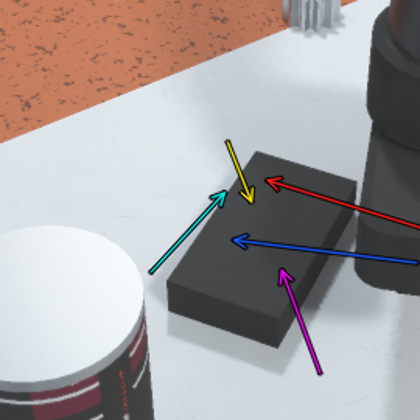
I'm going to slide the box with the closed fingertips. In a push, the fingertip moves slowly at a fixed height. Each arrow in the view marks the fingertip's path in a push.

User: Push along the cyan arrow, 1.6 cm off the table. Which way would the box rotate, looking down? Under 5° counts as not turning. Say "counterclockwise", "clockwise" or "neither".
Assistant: neither
